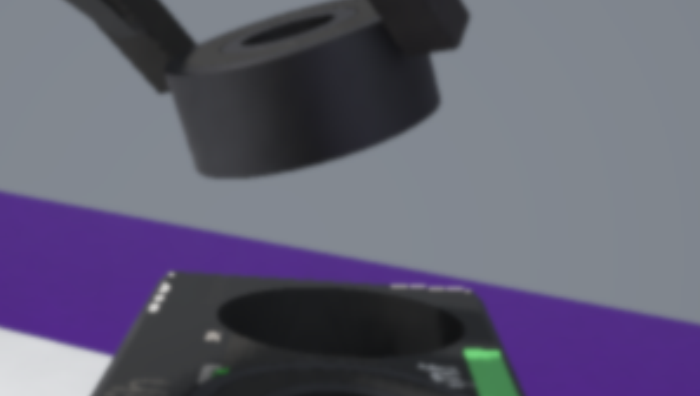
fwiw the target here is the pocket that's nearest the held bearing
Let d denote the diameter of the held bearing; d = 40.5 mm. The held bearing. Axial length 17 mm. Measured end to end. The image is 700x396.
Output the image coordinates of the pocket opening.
[340, 318]
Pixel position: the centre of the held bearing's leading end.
[316, 131]
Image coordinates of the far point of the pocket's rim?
[340, 288]
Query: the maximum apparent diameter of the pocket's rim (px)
250 px
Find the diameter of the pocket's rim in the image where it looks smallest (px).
69 px
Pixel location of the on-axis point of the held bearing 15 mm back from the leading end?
[291, 40]
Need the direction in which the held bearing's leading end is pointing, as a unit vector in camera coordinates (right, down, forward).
[0.28, 0.91, 0.32]
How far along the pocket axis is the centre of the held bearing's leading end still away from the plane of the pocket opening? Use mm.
30 mm
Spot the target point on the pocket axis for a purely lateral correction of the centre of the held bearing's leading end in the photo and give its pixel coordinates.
[352, 134]
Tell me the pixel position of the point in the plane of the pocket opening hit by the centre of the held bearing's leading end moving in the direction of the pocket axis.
[305, 314]
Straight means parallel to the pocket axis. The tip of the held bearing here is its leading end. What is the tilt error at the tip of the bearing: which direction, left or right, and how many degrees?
Right, 19°
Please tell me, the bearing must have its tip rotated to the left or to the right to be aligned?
To the left.
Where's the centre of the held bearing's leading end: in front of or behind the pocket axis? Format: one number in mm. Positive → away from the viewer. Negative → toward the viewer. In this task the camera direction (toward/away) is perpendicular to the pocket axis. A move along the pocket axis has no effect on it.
1
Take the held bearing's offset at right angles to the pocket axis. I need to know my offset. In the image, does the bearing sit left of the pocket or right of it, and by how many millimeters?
Left of it, 6 mm
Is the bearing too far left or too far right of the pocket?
left
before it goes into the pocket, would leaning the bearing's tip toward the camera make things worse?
no
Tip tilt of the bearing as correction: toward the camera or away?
As correction, the tip should be tilted 8° toward the camera.
